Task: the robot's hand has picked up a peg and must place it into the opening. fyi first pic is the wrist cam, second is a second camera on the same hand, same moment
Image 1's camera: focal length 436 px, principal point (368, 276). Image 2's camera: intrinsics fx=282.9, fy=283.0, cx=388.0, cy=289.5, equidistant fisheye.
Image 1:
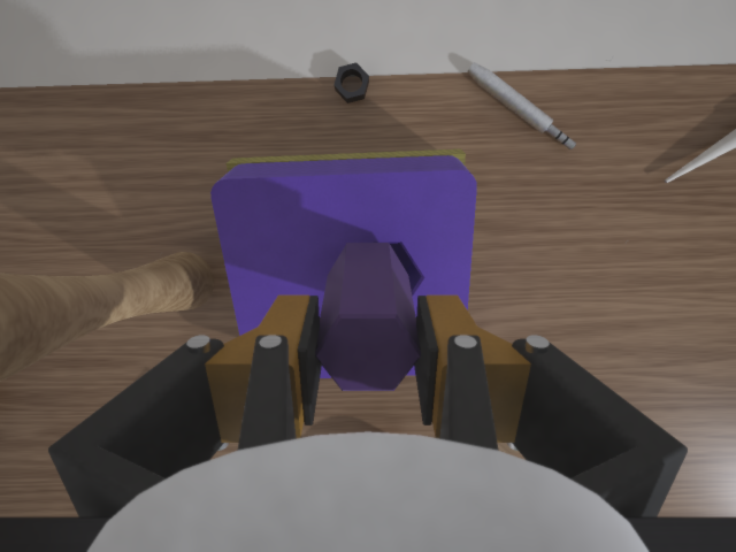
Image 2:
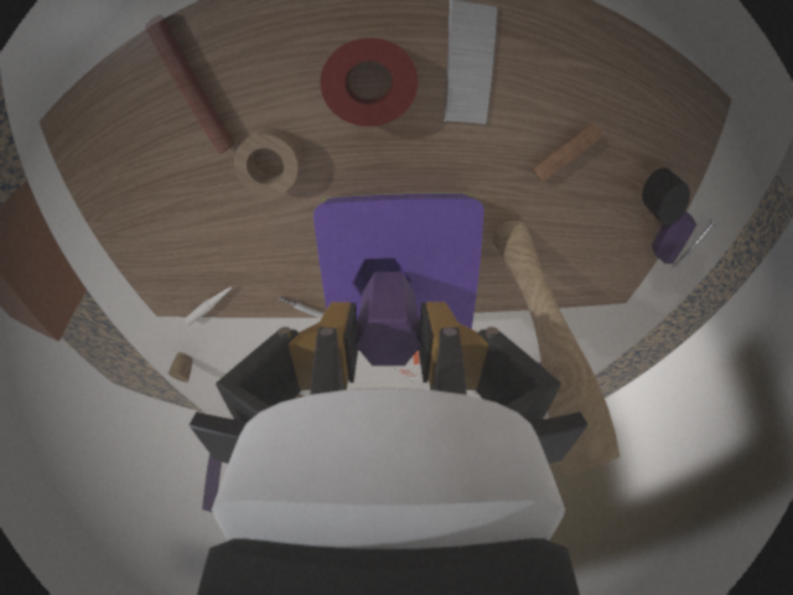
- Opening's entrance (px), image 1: (378, 279)
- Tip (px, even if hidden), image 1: (368, 274)
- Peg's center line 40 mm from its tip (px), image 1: (368, 343)
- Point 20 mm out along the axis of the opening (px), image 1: (379, 308)
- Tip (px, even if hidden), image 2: (388, 292)
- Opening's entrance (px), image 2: (381, 282)
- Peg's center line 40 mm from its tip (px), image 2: (388, 337)
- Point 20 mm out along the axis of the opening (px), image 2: (380, 300)
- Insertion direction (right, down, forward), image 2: [0.00, -0.45, 0.89]
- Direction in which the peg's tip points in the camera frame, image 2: [0.00, -0.45, 0.89]
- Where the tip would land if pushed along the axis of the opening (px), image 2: (388, 288)
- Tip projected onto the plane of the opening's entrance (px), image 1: (368, 269)
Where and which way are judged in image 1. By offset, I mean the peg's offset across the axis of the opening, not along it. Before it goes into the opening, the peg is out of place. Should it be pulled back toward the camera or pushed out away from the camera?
Pushed out
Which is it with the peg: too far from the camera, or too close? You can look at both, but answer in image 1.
Too close to the camera, 4 mm.
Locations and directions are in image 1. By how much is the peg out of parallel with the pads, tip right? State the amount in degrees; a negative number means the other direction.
0
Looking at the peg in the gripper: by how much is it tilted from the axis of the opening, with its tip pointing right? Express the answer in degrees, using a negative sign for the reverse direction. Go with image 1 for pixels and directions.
0
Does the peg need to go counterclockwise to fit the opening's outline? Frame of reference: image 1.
Yes
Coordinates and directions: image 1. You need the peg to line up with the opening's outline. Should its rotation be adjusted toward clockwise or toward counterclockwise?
It should be adjusted toward counterclockwise.
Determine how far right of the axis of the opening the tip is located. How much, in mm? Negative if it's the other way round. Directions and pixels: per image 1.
-4
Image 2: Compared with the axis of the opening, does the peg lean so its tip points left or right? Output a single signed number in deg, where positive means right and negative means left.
0
